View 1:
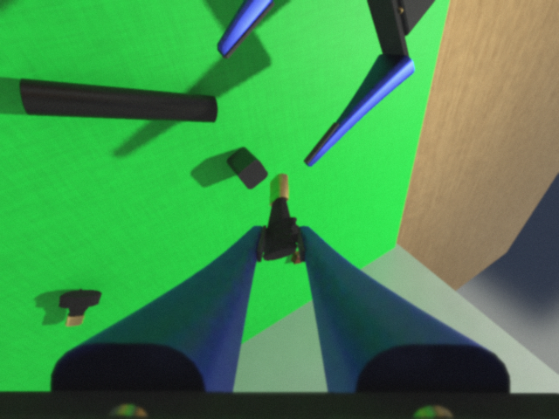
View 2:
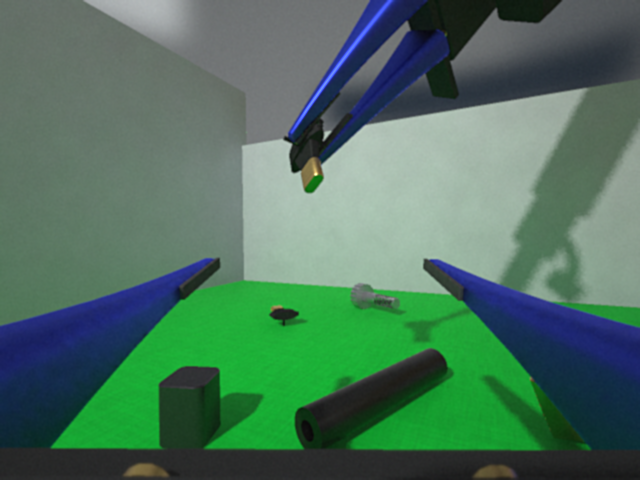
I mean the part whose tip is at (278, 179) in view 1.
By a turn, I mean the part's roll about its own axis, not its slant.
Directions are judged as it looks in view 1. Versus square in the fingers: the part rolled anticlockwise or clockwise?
clockwise
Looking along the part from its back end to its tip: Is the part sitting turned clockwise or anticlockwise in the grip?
clockwise
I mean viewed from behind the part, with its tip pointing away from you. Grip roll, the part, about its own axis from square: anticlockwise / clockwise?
clockwise
